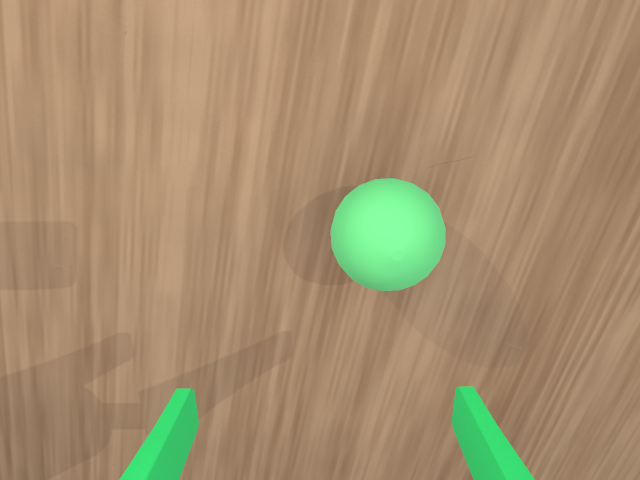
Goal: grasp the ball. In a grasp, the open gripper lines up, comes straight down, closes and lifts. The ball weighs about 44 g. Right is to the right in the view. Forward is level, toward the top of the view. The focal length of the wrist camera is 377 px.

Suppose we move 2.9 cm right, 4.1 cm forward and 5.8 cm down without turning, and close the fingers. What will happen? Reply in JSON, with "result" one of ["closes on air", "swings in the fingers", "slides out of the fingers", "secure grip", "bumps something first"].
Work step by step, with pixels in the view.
Open fingertips: (293, 237) and (487, 235)
Their height above the table: 3.2 cm
Way in: clear.
The fingers overlap it by 2.0 cm from their tips.
Width at the pads: 4.9 cm
Once gripped, the pads press on it about 10° from head-on.
Weight: about 44 g
Center of mass: (386, 234), 0.1 cm horizontally from the middle of where it's gripped
The pads can hold that.
Answer: {"result": "secure grip"}

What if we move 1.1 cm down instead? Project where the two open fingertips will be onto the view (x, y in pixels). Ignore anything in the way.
(205, 384) and (443, 382)

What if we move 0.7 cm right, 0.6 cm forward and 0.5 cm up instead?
(211, 404) and (483, 403)

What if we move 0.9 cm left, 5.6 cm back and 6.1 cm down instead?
(226, 406) and (387, 405)

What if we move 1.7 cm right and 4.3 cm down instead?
(265, 334) and (460, 333)

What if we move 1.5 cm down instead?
(209, 376) and (440, 374)

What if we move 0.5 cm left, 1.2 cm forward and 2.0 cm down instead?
(196, 339) and (426, 338)

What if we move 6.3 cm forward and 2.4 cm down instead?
(199, 205) and (451, 202)
